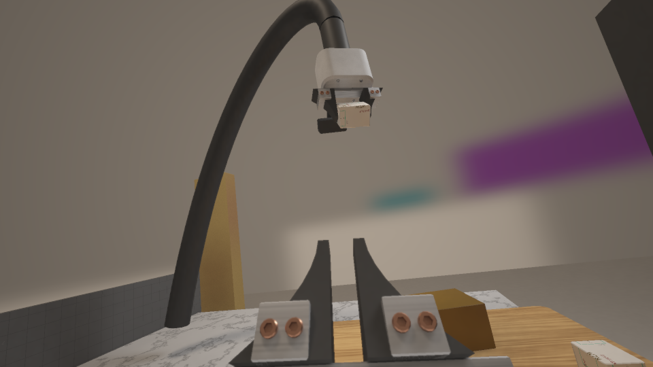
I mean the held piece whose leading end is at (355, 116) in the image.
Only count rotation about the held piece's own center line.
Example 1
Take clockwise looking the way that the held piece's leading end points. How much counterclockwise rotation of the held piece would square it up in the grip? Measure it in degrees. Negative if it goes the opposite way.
3
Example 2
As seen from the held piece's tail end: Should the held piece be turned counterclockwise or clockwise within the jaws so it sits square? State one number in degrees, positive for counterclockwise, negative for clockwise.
3
